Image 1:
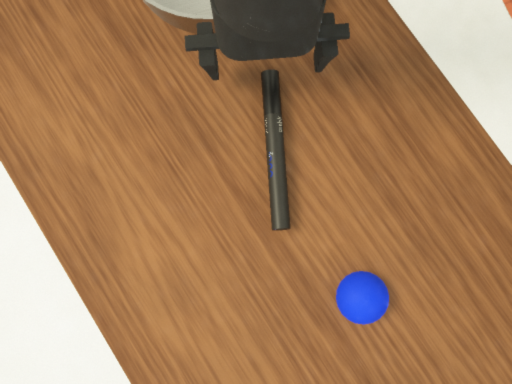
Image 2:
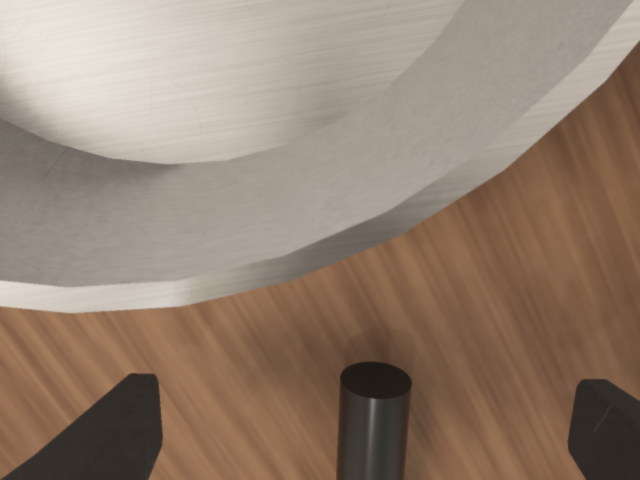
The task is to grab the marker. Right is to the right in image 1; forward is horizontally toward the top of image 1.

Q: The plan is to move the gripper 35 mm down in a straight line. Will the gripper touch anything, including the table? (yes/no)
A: yes
